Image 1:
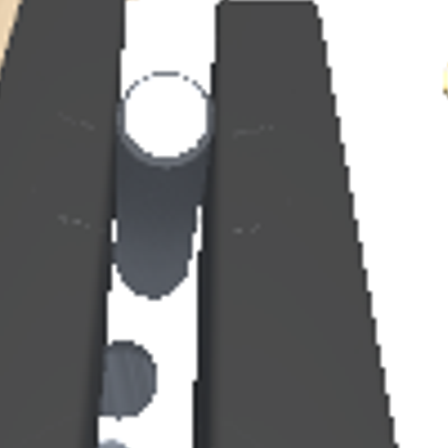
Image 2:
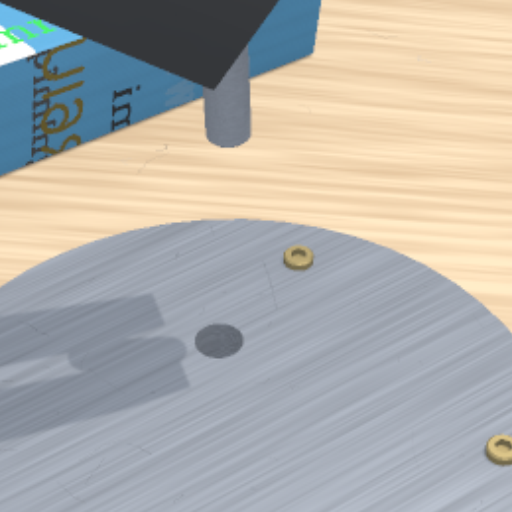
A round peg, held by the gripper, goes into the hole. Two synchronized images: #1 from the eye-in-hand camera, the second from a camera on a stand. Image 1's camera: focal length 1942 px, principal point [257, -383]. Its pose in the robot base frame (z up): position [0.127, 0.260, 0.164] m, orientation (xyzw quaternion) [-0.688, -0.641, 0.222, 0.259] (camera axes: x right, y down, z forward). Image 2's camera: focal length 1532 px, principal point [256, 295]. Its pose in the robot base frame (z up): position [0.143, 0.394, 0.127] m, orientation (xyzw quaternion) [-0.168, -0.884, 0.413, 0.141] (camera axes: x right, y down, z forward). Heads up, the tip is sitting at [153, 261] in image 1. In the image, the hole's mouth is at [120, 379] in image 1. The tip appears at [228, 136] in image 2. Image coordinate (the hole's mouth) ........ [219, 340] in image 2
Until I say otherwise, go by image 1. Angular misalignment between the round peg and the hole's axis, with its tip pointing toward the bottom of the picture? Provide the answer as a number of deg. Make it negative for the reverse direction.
-1
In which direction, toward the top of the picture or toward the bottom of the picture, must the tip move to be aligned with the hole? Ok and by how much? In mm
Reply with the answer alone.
down, 1.5 mm
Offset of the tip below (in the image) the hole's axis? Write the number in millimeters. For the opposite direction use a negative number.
-1.5
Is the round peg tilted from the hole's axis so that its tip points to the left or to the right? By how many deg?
0°
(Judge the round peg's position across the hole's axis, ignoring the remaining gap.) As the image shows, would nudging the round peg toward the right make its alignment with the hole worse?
Yes
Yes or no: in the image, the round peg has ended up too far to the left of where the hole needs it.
No
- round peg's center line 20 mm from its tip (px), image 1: [159, 189]
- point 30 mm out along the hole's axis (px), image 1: [122, 299]
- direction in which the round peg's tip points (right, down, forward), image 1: [-0.07, 0.51, 0.86]
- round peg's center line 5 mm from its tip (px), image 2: [226, 101]
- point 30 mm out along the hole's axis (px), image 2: [212, 162]
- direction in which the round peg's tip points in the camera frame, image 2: [0.03, 0.72, 0.69]
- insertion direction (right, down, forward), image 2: [0.01, 0.73, 0.69]
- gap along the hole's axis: 34.9 mm
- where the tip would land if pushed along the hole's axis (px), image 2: [234, 348]
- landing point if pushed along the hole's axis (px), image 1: [146, 361]
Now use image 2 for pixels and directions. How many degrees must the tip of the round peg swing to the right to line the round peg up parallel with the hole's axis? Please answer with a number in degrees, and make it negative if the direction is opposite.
-1
